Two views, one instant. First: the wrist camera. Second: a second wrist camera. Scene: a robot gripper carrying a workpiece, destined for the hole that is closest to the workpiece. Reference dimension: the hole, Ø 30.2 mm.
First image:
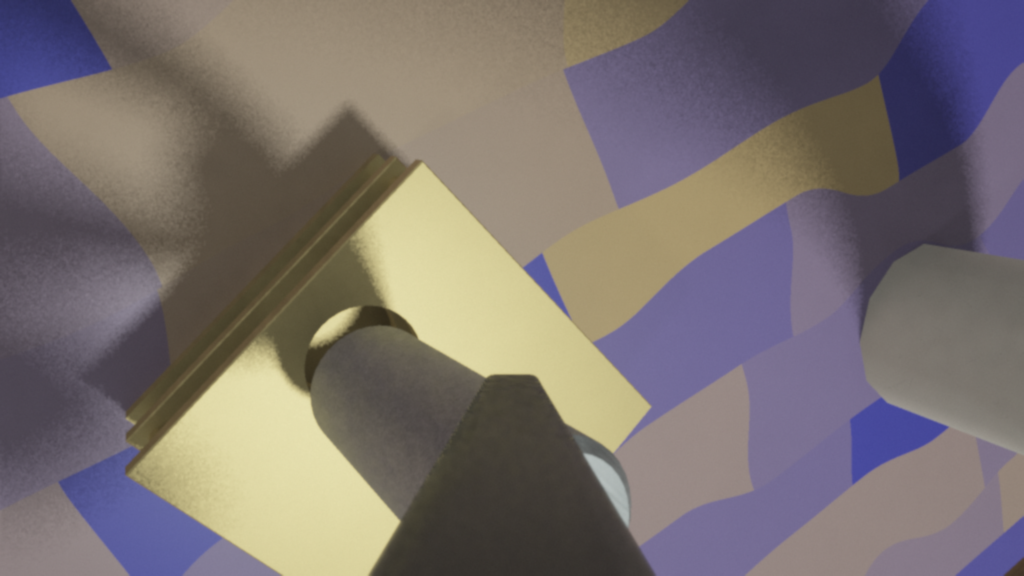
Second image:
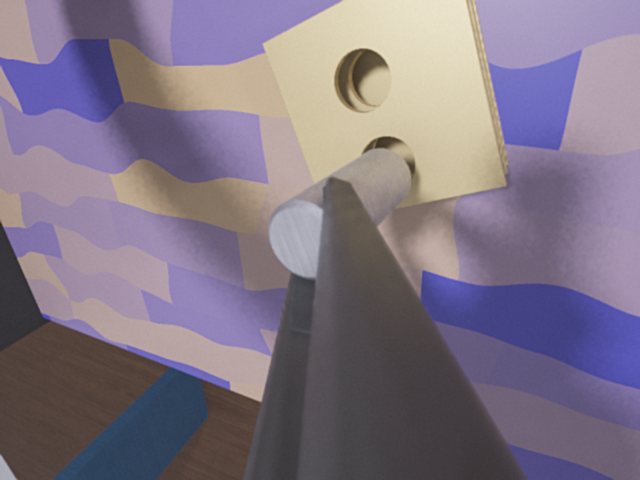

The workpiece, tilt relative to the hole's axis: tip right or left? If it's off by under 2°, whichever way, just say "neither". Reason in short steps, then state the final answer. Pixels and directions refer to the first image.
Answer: Tip at [372, 386]
30 mm back along its center line: [423, 428]
If it were straight, that would be at [414, 433]
The difference has a component of 9.3 px right
At about 4.92 px/mm, that's 9.3 / 4.92 = 1.9 mm
Its back end leans asin(1.9 / 30) = 4° that way, so its tip points left
=> Left
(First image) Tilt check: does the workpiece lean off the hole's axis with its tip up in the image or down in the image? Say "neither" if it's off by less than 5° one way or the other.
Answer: neither
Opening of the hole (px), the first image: [365, 364]
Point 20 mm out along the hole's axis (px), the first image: [388, 388]
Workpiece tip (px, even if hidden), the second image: [382, 177]
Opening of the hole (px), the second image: [387, 164]
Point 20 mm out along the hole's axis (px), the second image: [375, 175]
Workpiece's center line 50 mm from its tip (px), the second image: [338, 213]
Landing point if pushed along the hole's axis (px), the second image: [392, 167]
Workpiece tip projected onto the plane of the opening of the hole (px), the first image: [352, 365]
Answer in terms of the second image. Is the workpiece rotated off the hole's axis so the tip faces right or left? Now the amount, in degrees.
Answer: Right, 4°
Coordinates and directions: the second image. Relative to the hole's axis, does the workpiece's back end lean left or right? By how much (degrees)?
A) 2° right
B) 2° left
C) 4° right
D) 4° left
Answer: D
